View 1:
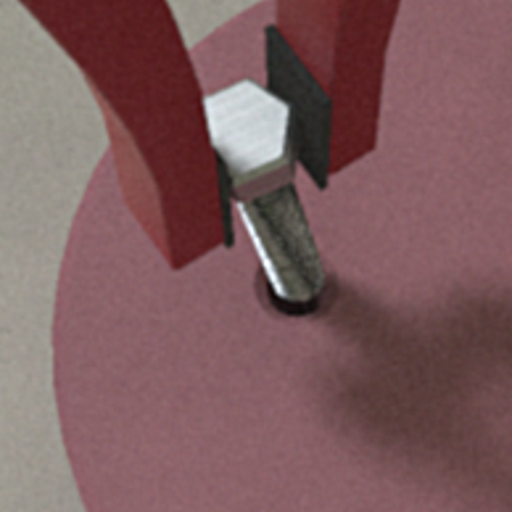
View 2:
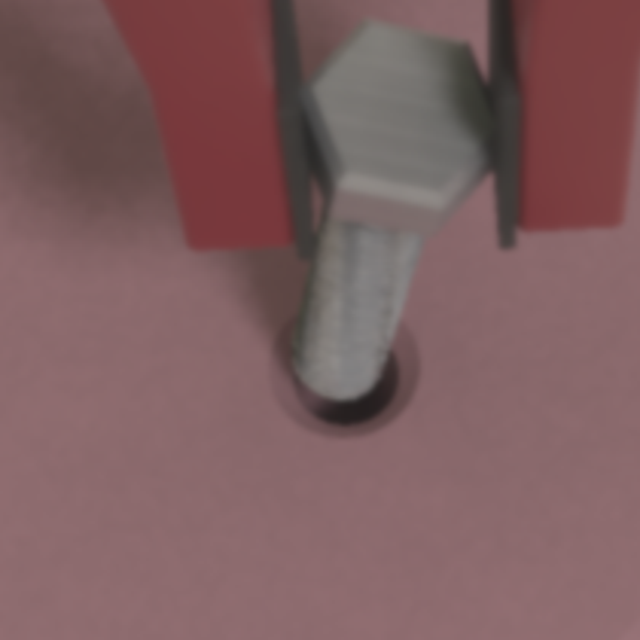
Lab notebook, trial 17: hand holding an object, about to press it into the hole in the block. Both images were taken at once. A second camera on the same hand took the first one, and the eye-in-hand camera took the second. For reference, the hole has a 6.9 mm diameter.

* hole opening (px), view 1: (296, 284)
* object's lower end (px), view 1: (299, 277)
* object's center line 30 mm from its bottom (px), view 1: (250, 154)
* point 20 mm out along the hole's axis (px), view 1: (302, 200)
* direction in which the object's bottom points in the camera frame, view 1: [0.12, 0.19, 0.97]
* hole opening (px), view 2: (344, 367)
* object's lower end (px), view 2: (337, 356)
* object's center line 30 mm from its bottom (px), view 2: (393, 150)
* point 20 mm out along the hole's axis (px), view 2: (315, 222)
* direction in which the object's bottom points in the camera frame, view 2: [-0.18, 0.17, 0.97]
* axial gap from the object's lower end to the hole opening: 1.6 mm
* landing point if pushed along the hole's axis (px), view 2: (339, 366)
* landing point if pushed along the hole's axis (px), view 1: (299, 283)
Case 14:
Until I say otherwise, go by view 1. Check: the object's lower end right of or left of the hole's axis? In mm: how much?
right, 0.3 mm
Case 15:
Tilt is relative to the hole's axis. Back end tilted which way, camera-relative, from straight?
Toward the camera.
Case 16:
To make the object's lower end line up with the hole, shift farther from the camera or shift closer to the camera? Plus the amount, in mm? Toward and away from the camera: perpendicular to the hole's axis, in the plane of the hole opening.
closer, 0.1 mm
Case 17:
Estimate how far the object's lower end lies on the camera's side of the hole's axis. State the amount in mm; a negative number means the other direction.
-0.1
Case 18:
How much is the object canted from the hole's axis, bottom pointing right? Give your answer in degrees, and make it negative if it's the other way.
+10
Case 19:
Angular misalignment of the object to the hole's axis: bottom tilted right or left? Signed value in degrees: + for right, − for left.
+10
